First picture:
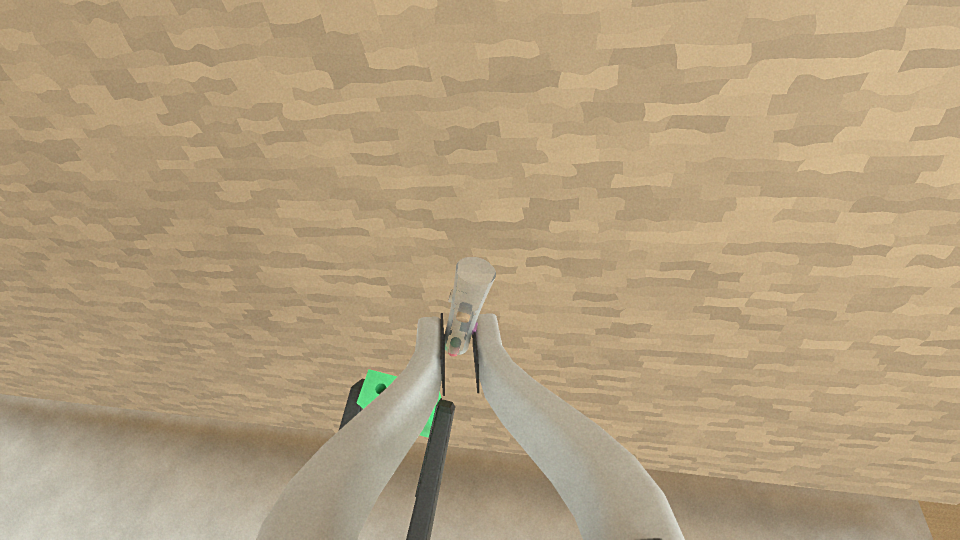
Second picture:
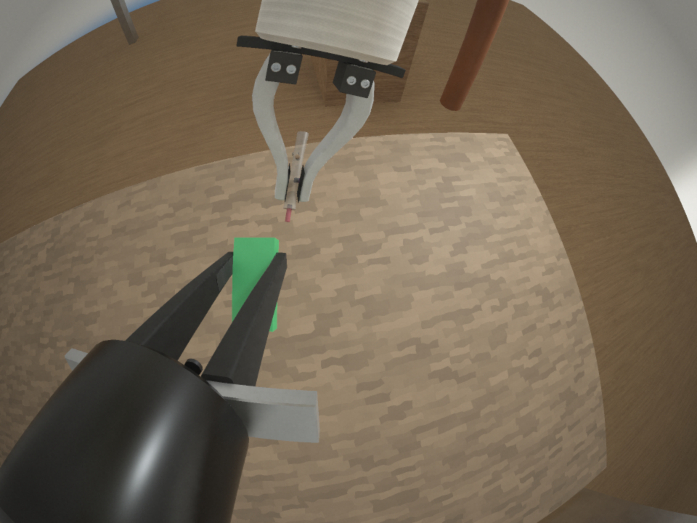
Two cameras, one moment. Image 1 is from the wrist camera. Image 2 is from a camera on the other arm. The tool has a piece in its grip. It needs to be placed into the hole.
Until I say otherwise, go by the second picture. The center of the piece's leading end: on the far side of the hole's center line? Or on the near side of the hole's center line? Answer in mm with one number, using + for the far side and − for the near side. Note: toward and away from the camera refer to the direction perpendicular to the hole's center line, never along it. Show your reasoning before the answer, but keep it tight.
The second picture: tip at (287, 221), hole at (247, 238)
The first picture: tip at (453, 351), hole at (380, 388)
Let g be the gap along the axis, d the offset away from the second picture's camera, and s the offset to the right in the second picture
s ≈ 26.6 mm
In the second picture it looks 13.5 mm out along the axis: 0.99 g - 0.13 d + 0.01 s = 13.5
In the first picture it looks -5.7 mm out along the axis: 0.26 g + 0.74 d - 0.62 s = -5.7
Solving: g = 14.6 mm, d = 9.5 mm
Final answer: 9.5
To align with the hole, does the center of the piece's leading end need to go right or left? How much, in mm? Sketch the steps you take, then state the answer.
Tip at (287, 221), hole at (247, 238)
Gap along the axis ≈ 14.6 mm
Pushed straight in, it lands at (286, 242)
Its miss has a component of 39.1 px right
Scale that way ≈ 1.47 px/mm
Offset = 39.1 / 1.47 = 26.6 mm
Final answer: Left, 26.6 mm
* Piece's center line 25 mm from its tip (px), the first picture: (459, 330)
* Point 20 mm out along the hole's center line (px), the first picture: (371, 376)
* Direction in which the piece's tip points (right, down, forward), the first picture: [-0.12, 0.40, 0.91]
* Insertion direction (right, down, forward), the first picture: [-0.02, 0.43, 0.90]
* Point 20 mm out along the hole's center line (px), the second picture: (249, 209)
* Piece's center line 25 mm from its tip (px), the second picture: (292, 187)
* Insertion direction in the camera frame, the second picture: [-0.02, 1.00, -0.06]
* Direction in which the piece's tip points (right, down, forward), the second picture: [-0.12, 0.99, -0.07]
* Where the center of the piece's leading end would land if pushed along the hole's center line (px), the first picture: (454, 362)
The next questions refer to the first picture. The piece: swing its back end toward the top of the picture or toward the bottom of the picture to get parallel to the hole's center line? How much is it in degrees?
Up, 1°
